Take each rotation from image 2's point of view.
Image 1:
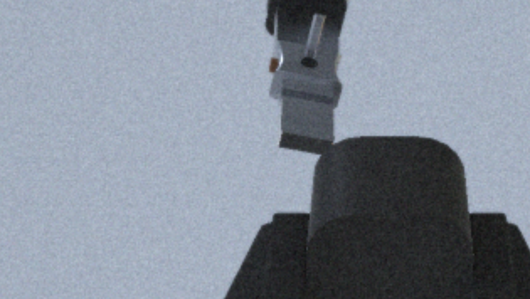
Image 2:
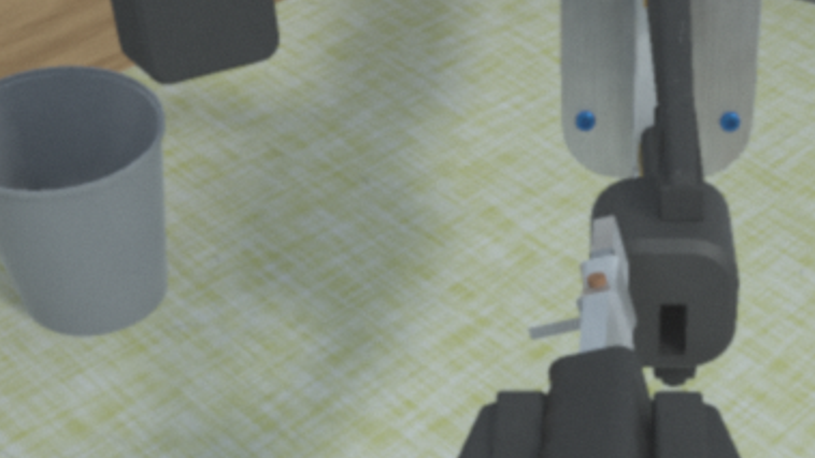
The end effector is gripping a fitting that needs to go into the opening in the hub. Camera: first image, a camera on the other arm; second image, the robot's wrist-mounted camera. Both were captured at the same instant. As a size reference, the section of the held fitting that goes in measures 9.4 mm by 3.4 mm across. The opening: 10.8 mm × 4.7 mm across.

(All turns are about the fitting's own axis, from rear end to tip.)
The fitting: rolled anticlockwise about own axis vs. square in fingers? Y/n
Yes
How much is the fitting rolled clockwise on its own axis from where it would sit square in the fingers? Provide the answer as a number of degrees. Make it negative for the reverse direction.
-15
